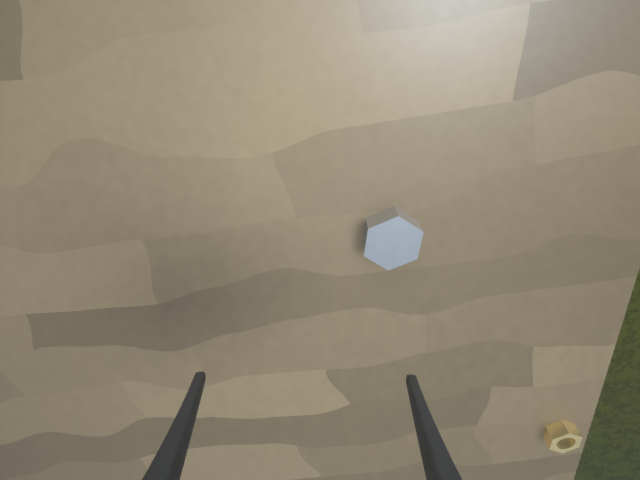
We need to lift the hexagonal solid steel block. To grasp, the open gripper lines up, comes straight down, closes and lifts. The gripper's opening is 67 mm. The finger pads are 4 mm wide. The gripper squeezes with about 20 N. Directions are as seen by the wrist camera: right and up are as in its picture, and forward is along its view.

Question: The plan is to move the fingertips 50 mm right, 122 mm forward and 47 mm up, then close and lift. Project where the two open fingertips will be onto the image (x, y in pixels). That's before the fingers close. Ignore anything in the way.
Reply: (338, 236) and (443, 239)

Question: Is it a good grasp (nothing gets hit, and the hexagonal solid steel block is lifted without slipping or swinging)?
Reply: Yes
